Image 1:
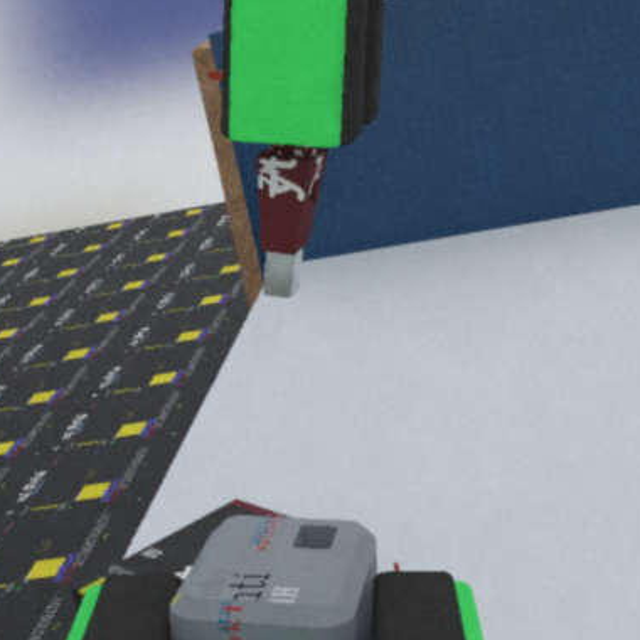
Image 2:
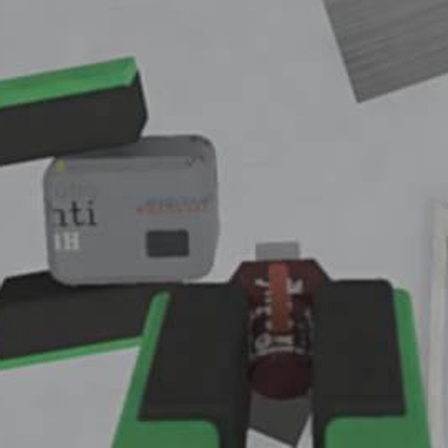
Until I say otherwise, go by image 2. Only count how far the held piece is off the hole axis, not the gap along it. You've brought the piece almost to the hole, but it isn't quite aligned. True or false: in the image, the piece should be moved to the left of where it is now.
True

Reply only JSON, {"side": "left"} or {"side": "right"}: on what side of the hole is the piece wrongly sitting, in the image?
{"side": "right"}

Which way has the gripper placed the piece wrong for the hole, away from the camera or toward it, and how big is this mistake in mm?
Toward the camera, 11.2 mm.

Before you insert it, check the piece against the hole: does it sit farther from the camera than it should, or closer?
Closer

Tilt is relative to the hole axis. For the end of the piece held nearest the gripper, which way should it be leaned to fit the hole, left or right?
left

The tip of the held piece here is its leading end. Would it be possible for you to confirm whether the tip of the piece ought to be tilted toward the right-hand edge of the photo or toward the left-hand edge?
It ought to be tilted toward the right-hand edge.

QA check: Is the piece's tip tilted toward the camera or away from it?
The tip is tilted 6° toward the camera.
